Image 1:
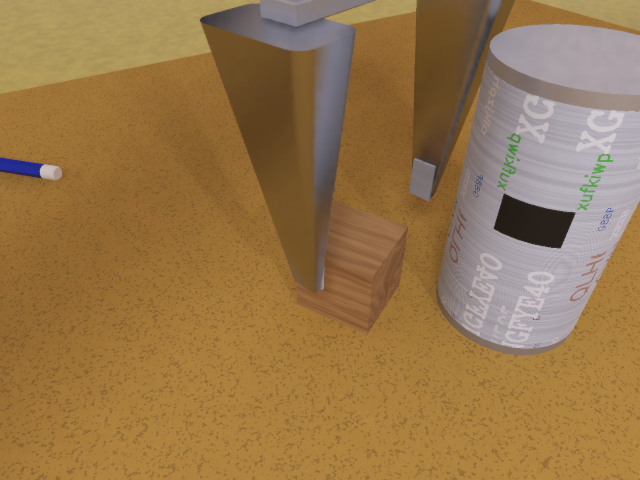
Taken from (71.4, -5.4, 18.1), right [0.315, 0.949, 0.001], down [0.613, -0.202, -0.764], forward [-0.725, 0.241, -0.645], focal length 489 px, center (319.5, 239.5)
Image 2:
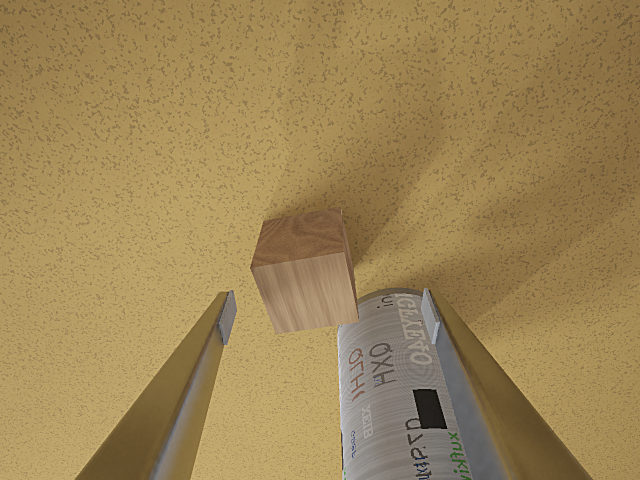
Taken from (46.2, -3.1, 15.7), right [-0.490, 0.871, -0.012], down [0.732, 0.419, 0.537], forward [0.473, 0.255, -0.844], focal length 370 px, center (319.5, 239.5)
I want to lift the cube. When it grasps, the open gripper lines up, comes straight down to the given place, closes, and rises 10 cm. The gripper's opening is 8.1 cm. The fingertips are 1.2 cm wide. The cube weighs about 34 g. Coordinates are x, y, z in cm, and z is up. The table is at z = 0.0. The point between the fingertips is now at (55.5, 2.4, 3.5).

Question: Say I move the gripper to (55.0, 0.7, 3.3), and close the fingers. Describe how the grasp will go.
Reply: It's held firmly, and lifts cleanly.

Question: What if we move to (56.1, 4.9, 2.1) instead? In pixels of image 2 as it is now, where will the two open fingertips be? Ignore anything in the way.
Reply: (284, 307) and (449, 306)

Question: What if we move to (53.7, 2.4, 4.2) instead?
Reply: (249, 281) and (453, 279)

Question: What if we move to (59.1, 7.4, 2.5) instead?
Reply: (299, 366) and (450, 365)

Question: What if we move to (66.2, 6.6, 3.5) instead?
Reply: (232, 442) and (367, 442)

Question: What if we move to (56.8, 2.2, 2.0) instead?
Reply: (227, 294) and (395, 293)
